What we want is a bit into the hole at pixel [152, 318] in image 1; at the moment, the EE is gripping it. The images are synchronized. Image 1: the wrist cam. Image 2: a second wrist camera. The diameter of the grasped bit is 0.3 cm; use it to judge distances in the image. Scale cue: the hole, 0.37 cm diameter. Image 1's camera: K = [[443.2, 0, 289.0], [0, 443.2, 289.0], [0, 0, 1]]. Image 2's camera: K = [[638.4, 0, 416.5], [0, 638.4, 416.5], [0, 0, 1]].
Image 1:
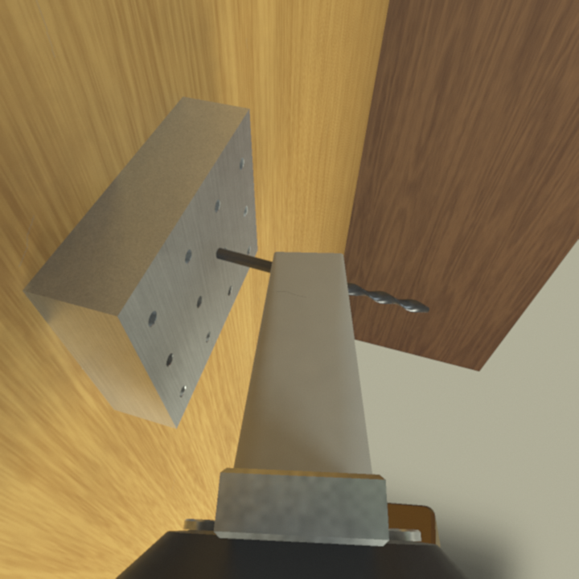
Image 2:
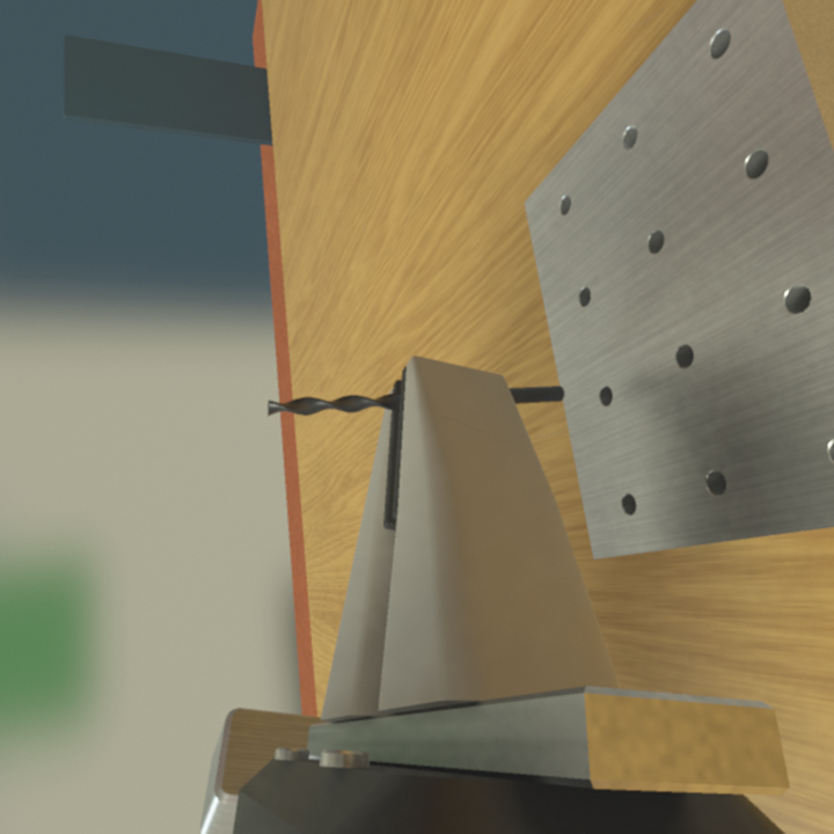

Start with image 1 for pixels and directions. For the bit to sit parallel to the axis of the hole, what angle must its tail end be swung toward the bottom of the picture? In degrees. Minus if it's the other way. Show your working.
Leading end at (217, 252)
50 mm back along its center line: (410, 305)
If it were straight, that would be at (412, 299)
The difference has a component of 6.5 px toward the bottom of the picture
At about 4.16 px/mm, that's 6.5 / 4.16 = 1.6 mm
Its tail end leans asin(1.6 / 50) = 2° that way, so its leading end points toward the top of the picture
Answer: -2
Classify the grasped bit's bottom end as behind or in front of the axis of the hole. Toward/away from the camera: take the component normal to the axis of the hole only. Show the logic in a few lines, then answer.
Image 1: leading end at (217, 252), hole at (152, 318)
Image 2: leading end at (560, 393), hole at (628, 504)
Let g be the gap along the axis, d the offset away from image 1's camera, and s the offset downward in image 1
s ≈ -19.7 mm
In image 1 it looks 10.5 mm out along the axis: 0.91 g + 0.41 d + 0.04 s = 10.5
In image 2 it looks 9.1 mm out along the axis: 0.78 g - 0.49 d - 0.4 s = 9.1
Solving: g = 7.9 mm, d = 10.0 mm
Answer: Behind
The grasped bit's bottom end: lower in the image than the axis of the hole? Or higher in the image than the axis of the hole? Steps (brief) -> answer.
Leading end at (217, 252), hole at (152, 318)
Gap along the axis ≈ 7.9 mm
Pushed straight in, it lands at (189, 246)
Its miss has a component of 79.4 px toward the top of the picture
Scale that way ≈ 4.03 px/mm
Offset = 79.4 / 4.03 = 19.7 mm
Answer: Higher
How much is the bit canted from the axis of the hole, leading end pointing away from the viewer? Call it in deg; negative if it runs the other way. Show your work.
If it were straight, the bit would be seen about 71° from end-on
It's seen about 70° from end-on
Its tail end leans 71 - 70 = 1° toward the viewer, so its leading end points away from the viewer
Answer: 1
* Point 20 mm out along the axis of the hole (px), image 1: (232, 340)
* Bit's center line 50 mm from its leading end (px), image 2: (295, 406)
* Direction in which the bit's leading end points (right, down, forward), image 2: [0.92, -0.06, 0.38]
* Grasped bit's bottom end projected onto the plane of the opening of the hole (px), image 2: (596, 392)
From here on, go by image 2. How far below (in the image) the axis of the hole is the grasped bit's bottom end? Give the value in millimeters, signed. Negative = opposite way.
-20.9
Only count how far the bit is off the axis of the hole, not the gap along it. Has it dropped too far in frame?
No
